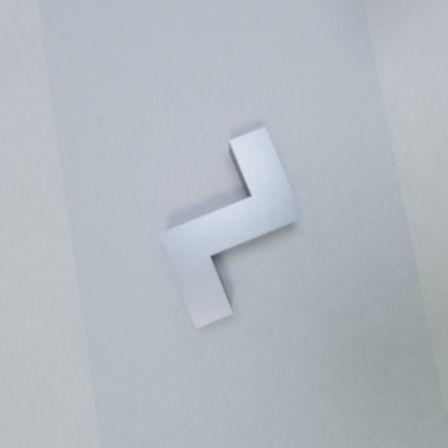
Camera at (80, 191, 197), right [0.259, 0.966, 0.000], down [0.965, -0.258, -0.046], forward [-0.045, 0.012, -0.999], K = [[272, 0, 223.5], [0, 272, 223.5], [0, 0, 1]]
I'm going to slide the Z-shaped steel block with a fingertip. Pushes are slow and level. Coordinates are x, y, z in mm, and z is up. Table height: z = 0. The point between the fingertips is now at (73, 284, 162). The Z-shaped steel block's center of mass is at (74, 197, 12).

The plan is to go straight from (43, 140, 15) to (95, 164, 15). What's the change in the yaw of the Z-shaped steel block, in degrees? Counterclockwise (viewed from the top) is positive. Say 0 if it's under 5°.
30

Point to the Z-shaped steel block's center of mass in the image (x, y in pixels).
(230, 226)
